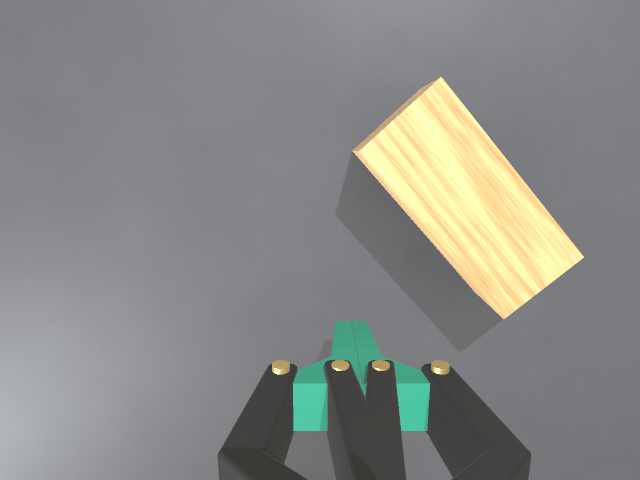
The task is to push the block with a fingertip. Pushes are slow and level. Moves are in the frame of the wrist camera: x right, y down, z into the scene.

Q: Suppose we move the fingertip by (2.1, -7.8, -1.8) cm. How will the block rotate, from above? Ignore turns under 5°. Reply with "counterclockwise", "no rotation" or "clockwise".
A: clockwise
